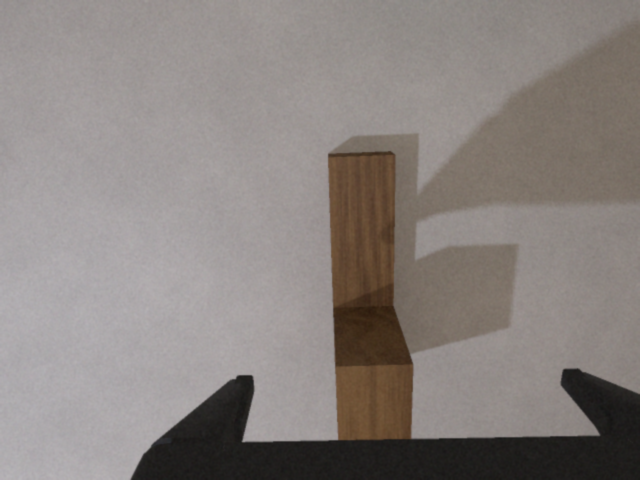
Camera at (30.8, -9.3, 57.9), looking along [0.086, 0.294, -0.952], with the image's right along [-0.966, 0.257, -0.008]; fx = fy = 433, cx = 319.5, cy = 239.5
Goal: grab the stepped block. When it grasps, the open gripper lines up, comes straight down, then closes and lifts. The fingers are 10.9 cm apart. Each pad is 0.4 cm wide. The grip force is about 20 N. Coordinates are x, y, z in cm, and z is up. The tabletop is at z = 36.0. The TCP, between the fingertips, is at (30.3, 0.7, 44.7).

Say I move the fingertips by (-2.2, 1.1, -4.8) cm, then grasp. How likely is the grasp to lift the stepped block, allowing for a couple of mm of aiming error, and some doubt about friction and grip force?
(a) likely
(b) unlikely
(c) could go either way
c

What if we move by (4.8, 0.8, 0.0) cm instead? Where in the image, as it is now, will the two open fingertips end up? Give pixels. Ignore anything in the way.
(137, 427) and (429, 422)

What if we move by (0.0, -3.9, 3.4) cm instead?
(188, 341) and (616, 332)

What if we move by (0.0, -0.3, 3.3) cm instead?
(233, 447) and (622, 440)

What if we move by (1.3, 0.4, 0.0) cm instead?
(223, 398) and (524, 393)
